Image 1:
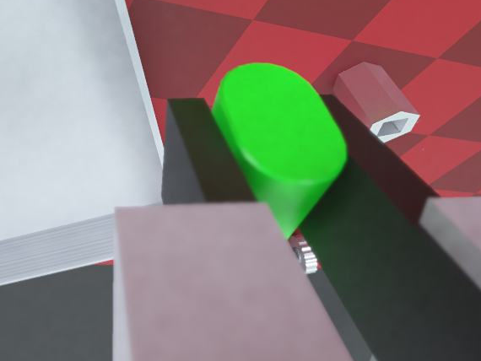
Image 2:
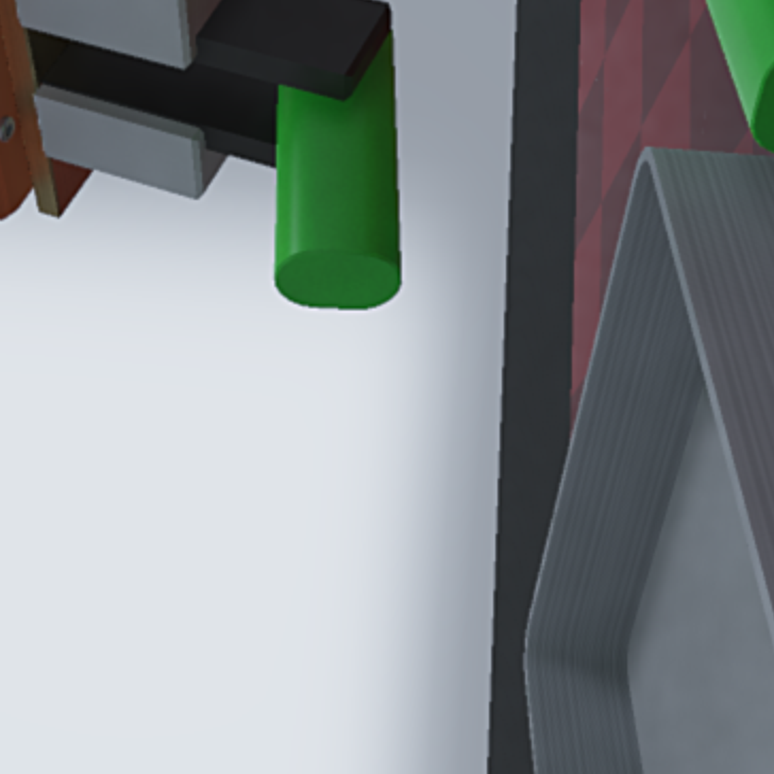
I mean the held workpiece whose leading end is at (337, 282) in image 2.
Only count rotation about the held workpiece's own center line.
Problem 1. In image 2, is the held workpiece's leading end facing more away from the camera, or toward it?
Toward

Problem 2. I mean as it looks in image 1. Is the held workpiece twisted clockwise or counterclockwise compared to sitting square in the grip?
Counterclockwise

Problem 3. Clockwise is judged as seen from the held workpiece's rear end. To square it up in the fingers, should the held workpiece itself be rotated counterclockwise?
No

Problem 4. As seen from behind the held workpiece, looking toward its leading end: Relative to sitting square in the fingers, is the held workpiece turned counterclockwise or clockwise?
Counterclockwise
